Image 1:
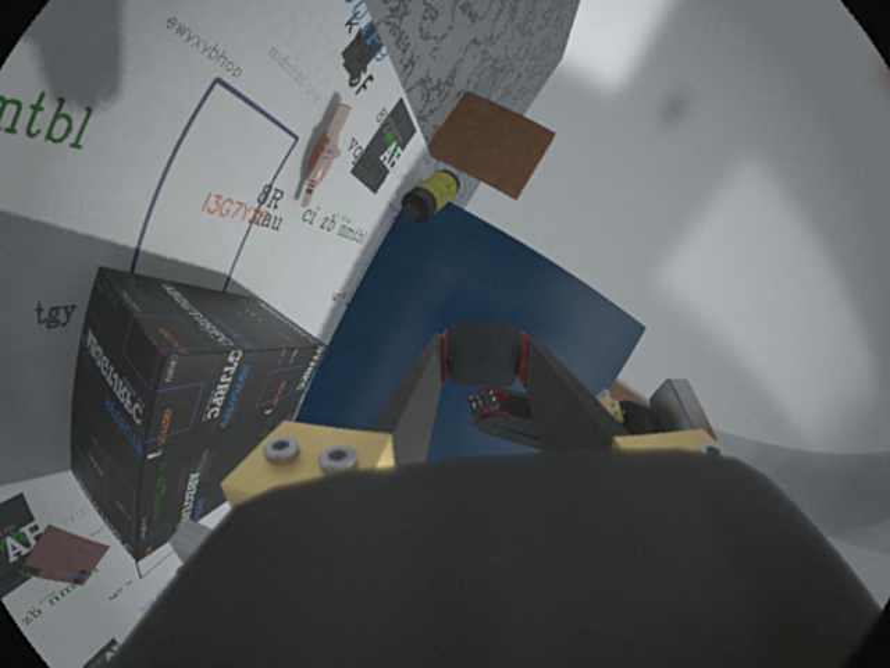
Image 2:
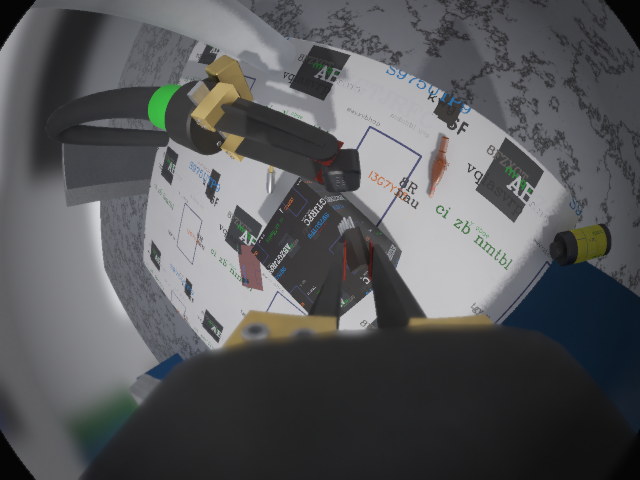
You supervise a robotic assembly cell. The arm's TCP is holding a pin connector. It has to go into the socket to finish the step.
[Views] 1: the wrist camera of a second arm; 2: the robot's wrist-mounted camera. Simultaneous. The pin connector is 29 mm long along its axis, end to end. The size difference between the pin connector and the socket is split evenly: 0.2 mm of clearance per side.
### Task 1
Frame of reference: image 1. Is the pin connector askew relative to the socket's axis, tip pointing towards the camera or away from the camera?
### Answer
Towards

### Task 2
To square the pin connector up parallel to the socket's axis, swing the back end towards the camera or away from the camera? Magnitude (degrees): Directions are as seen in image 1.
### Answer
Towards, 18°

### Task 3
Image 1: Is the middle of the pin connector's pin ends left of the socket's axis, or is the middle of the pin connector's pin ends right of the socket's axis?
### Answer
Left

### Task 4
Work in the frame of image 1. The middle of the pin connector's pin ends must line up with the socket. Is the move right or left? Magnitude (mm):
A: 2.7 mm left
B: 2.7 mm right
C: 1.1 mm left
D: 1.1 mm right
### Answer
B

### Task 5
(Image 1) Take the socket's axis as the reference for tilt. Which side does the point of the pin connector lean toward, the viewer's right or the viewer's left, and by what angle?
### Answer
The viewer's left, 4°

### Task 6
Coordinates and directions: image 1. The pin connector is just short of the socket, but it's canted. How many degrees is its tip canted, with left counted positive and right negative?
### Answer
+4°

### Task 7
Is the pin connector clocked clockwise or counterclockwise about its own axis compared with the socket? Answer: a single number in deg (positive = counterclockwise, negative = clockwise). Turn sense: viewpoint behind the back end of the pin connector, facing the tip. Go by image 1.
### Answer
-21

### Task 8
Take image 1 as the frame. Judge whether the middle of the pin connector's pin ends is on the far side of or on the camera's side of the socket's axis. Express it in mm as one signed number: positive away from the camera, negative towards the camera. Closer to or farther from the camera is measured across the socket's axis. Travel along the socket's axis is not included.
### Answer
0.0

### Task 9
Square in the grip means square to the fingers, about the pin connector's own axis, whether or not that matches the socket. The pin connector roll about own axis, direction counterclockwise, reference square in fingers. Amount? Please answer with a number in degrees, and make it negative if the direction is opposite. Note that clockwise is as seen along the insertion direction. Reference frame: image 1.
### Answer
-20
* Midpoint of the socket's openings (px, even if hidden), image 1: [491, 368]
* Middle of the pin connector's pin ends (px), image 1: [482, 397]
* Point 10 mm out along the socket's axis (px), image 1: [489, 381]
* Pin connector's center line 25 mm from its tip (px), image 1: [484, 408]
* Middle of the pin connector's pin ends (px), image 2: [343, 221]
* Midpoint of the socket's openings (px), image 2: [340, 180]
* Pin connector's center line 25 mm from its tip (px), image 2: [359, 261]
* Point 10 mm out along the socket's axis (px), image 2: [341, 196]
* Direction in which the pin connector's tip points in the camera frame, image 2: [-0.31, -0.90, 0.30]
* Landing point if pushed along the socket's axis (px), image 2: [341, 182]
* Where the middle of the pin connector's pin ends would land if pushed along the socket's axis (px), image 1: [485, 367]
